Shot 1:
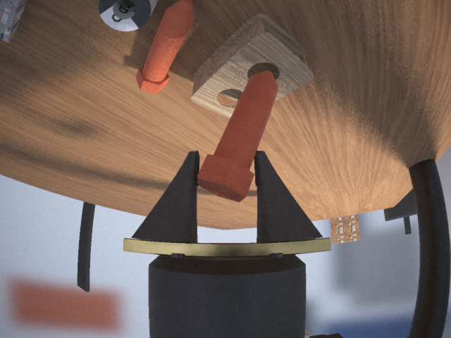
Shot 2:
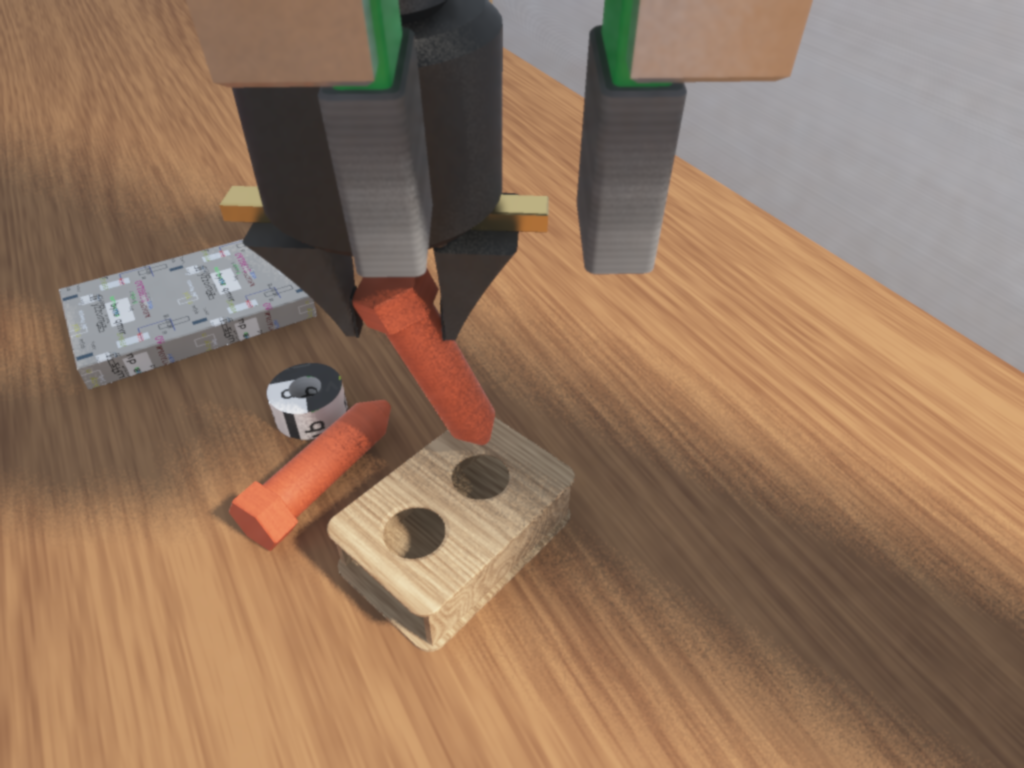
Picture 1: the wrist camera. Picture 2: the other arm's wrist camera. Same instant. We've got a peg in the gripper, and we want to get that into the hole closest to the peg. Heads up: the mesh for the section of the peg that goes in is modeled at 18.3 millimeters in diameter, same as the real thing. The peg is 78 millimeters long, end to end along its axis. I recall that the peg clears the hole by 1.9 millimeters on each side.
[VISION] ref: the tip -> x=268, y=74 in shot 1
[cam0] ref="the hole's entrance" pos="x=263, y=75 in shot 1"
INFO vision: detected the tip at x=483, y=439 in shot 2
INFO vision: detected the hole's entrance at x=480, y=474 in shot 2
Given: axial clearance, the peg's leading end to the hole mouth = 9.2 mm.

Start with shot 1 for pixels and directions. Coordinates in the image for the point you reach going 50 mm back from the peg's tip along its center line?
x=240, y=139
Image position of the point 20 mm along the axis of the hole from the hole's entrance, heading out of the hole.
x=267, y=97
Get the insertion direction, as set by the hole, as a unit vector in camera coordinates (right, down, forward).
[0.00, -0.93, 0.37]
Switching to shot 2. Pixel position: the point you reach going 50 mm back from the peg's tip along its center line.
x=425, y=345
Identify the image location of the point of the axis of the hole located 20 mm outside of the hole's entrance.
x=479, y=439
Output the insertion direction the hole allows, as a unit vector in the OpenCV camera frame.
[-0.01, 0.72, 0.69]
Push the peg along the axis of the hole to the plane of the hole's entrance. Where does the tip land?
x=484, y=455
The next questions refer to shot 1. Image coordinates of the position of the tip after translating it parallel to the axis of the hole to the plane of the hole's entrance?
x=266, y=64
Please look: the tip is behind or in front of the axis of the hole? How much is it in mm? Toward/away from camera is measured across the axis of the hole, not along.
In front, 9 mm
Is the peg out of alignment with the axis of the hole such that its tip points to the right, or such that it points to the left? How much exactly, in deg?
Right, 21.1 degrees
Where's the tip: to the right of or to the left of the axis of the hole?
Right
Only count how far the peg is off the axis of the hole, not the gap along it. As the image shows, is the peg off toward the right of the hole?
Yes
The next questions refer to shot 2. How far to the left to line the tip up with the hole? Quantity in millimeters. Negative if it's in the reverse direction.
2
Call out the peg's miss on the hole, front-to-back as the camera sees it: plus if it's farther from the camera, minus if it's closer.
+10 mm
